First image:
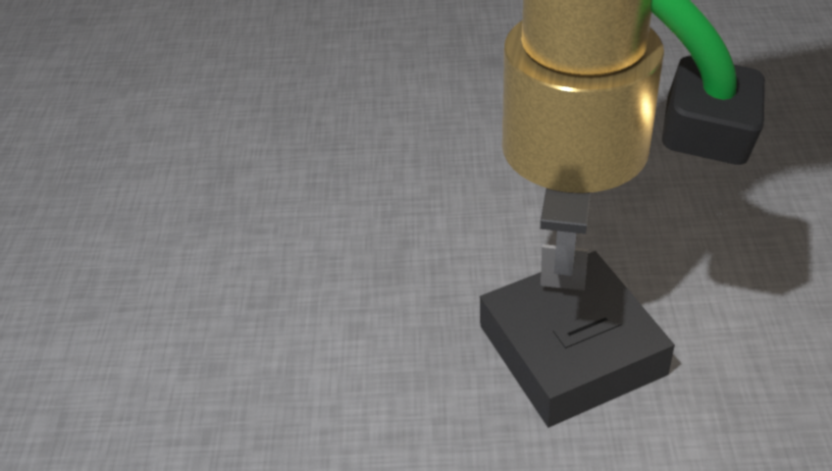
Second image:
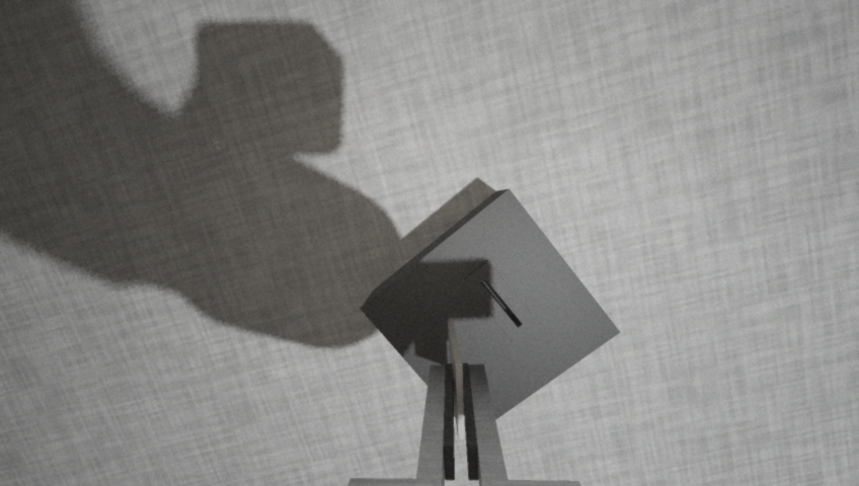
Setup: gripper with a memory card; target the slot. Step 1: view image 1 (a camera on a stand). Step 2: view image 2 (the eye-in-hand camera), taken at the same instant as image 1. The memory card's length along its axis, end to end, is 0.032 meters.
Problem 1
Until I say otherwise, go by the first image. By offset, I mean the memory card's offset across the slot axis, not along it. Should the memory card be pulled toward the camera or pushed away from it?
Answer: pulled
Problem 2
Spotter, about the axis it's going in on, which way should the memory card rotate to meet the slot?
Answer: Counterclockwise
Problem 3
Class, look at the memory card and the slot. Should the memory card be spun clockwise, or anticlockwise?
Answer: anticlockwise
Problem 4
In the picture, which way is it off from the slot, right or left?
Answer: left
